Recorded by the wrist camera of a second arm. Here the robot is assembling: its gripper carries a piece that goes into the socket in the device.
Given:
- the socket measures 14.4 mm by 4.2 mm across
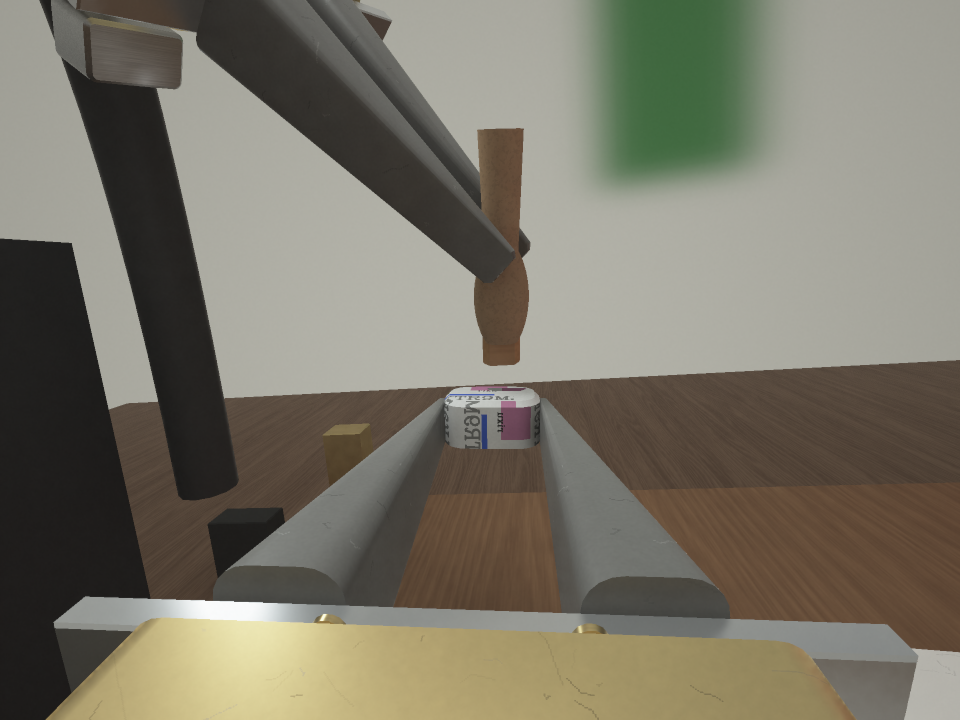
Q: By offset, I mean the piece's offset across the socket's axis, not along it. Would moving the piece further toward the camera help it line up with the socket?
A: No
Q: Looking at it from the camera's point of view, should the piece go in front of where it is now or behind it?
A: behind
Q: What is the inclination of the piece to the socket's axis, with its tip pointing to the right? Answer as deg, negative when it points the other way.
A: -0.2
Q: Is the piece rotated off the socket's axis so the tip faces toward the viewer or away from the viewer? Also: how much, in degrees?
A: Away, 13.1°
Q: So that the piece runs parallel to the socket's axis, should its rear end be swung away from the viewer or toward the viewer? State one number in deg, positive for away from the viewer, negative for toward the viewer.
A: +13.1
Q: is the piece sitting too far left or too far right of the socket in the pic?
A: too far left
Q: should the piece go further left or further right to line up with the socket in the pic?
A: further right
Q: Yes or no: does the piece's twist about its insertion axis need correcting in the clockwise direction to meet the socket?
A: Yes
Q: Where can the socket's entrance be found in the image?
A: (506, 389)
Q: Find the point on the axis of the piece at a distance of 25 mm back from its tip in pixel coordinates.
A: (501, 293)
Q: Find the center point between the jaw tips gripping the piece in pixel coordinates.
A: (511, 266)
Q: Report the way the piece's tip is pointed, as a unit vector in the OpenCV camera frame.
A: [0.03, 0.91, 0.41]
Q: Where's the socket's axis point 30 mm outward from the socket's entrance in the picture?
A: (505, 305)
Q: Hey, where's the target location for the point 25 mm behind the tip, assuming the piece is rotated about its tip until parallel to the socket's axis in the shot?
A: (501, 290)
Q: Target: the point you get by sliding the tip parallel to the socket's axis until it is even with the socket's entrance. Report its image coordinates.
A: (502, 393)
